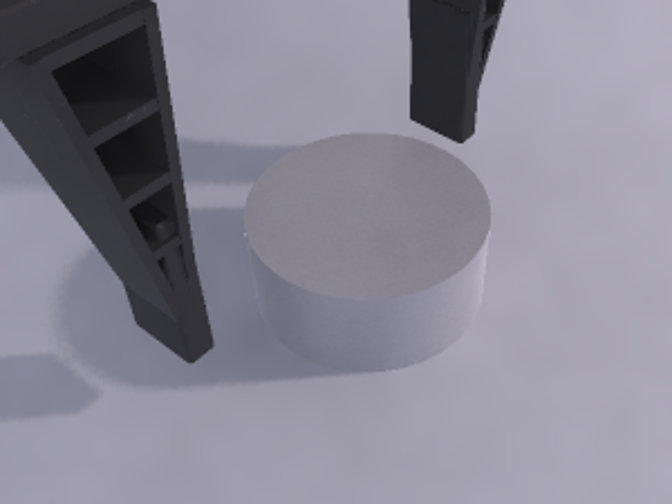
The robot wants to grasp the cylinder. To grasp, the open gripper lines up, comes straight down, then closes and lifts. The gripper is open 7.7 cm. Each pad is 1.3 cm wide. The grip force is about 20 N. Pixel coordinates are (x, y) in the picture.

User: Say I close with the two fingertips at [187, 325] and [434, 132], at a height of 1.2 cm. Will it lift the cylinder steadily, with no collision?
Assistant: Yes.
